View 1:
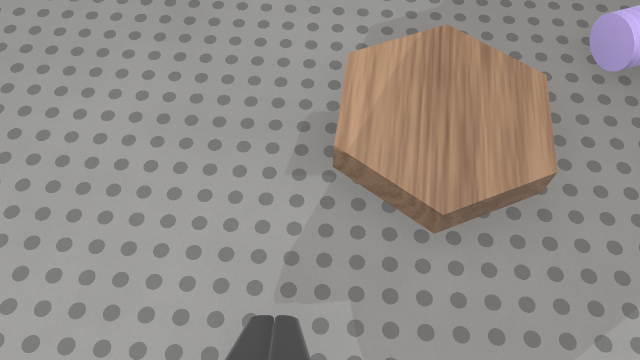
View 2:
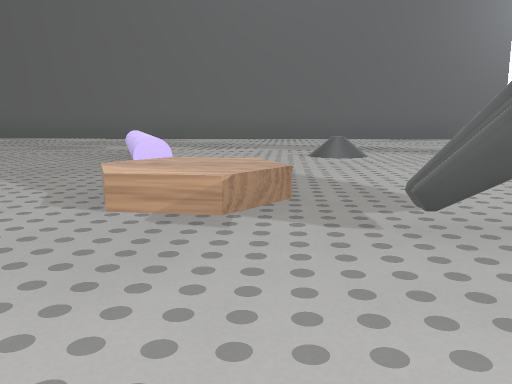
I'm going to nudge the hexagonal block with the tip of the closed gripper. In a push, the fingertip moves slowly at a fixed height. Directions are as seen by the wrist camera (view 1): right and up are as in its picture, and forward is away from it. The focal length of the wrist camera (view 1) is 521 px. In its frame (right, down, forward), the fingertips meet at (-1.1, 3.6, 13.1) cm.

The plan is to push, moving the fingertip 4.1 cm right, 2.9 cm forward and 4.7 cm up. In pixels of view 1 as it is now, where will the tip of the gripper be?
(417, 144)

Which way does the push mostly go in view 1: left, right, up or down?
up

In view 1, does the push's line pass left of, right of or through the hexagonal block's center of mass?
Through it

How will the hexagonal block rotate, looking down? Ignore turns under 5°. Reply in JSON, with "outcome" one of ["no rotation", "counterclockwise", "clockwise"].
{"outcome": "no rotation"}
